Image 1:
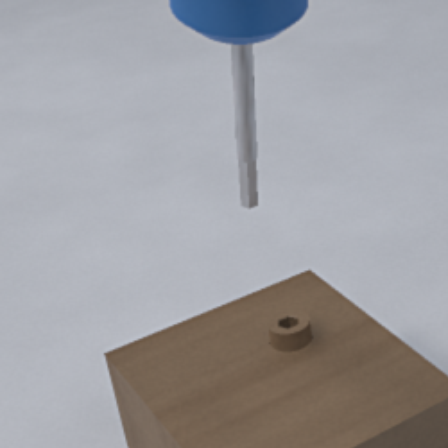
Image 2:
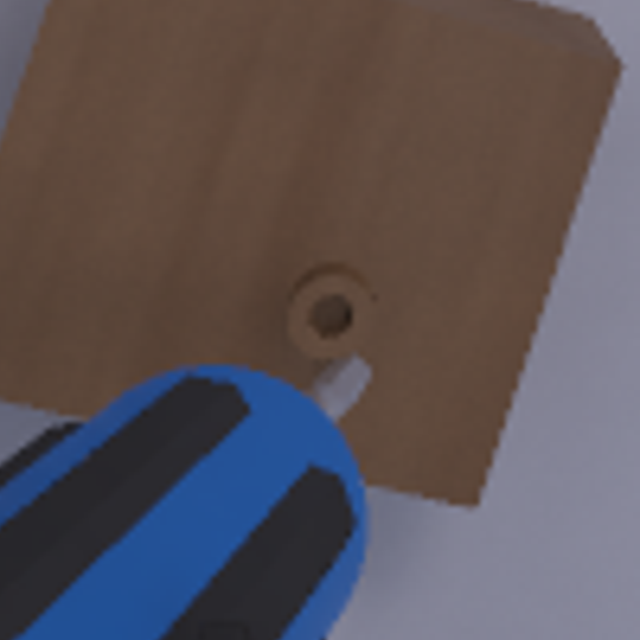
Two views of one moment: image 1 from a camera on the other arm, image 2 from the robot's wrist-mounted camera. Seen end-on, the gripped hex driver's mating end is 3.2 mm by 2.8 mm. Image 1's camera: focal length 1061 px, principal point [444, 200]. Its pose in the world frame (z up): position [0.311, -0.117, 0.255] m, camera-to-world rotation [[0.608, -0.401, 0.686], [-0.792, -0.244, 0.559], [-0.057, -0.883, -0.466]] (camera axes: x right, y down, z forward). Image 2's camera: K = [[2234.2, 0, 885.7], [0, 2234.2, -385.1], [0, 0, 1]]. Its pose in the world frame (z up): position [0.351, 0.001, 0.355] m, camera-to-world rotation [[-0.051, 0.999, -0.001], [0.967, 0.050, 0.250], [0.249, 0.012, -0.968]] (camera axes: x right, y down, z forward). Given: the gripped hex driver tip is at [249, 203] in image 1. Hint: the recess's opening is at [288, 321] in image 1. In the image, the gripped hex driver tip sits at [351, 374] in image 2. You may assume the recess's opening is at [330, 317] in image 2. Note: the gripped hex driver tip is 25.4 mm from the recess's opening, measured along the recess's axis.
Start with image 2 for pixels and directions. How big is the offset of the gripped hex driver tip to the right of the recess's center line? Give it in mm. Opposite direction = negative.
1.5
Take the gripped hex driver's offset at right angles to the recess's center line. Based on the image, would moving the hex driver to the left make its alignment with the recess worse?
No
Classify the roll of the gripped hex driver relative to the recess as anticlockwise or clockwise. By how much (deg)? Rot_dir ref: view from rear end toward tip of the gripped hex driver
Hard to tell from this view: somewhere between 22 degrees clockwise and 8 degrees anticlockwise. I'd look again from closer, or from another side.
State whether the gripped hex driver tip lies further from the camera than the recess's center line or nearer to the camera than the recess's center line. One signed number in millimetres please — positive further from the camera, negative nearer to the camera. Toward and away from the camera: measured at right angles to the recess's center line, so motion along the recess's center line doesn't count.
-3.4
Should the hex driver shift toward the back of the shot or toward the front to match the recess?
Toward the back
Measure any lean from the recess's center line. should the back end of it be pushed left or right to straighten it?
right
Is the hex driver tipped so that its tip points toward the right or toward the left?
Its tip points toward the right.
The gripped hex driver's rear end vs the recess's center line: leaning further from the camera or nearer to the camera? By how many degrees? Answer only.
7 degrees nearer
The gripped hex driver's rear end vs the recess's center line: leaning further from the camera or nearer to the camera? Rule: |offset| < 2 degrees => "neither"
Nearer
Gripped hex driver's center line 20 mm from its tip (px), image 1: [244, 105]
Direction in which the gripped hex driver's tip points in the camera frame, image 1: [-0.08, 0.76, 0.65]
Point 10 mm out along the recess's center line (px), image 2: [331, 354]
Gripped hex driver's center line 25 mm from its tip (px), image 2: [267, 465]
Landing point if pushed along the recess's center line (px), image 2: [346, 278]
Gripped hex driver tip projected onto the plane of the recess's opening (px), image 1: [269, 329]
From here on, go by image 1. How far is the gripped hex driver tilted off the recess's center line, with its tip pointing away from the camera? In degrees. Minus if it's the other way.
14
